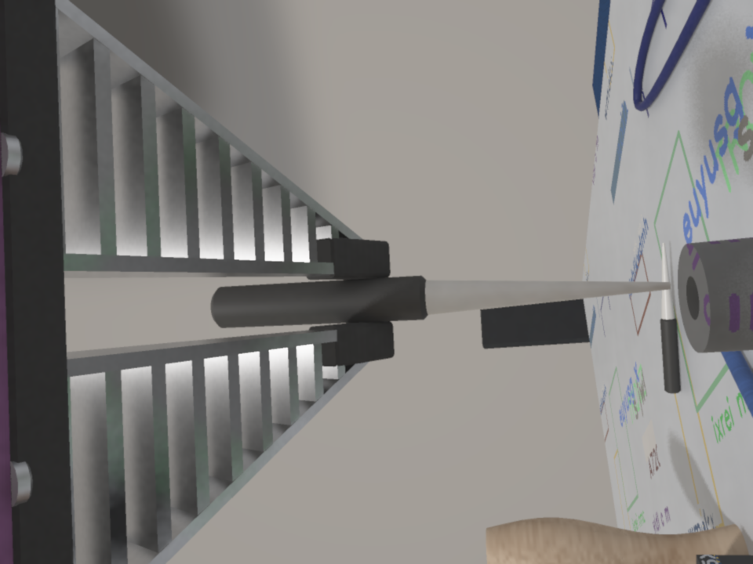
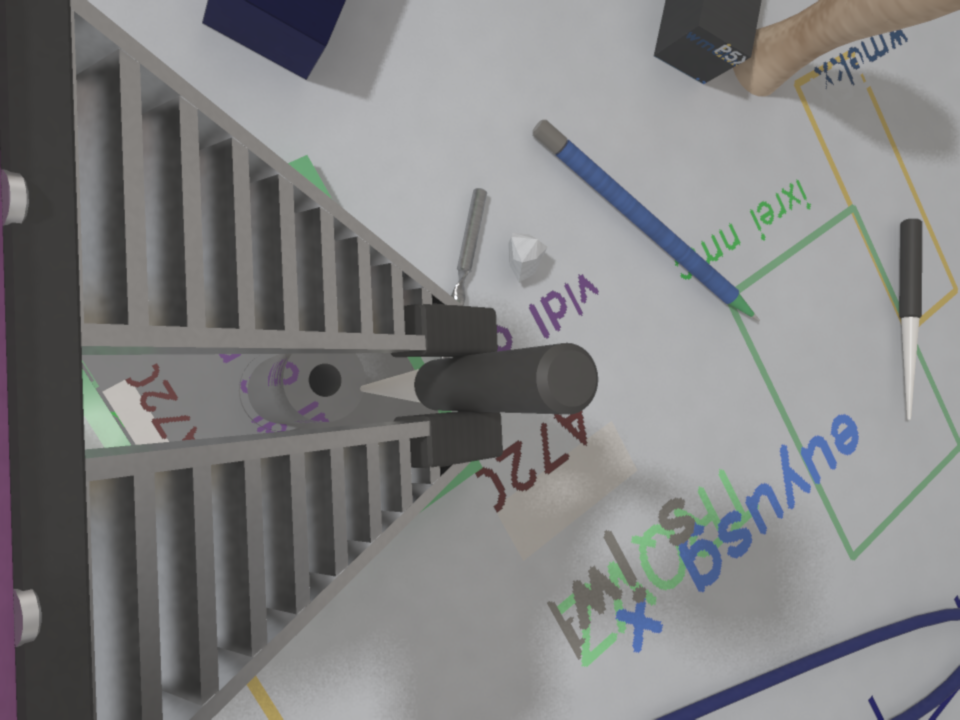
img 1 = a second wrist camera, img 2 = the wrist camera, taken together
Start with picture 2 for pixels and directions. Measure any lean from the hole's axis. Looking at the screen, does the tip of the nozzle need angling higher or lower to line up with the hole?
Lower

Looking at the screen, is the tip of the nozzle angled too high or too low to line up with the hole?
Too high

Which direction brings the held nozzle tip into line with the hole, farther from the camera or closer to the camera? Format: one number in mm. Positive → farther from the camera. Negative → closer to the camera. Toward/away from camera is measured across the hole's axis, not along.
-7.9

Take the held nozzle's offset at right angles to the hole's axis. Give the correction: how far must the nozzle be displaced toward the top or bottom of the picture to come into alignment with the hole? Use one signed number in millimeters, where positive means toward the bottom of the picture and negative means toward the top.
-3.5 mm

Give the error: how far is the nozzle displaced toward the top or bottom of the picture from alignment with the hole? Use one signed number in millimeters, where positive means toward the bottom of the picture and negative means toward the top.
+3.5 mm

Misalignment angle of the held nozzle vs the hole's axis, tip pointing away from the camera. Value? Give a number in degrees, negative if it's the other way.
1.4

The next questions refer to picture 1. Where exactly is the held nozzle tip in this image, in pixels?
(669, 285)

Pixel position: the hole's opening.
(692, 297)

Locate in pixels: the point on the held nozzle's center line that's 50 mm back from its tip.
(404, 298)

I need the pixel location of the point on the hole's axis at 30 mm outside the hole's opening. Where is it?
(514, 311)

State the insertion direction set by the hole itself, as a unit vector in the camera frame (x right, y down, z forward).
[0.97, -0.09, -0.23]

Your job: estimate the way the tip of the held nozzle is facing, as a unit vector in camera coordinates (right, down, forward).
[0.98, -0.05, -0.21]

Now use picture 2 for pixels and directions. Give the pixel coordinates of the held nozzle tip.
(363, 388)

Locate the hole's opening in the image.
(325, 380)

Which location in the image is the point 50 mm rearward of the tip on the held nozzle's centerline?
(446, 384)

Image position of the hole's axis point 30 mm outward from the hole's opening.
(365, 371)

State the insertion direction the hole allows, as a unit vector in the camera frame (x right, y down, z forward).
[-0.43, 0.08, 0.90]

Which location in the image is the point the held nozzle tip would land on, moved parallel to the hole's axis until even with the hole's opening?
(361, 388)

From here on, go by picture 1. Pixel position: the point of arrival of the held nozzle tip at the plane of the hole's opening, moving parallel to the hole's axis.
(678, 284)

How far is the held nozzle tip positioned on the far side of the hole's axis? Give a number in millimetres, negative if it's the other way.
8.2

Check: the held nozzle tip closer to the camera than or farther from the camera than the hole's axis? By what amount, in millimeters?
Farther, 8.2 mm
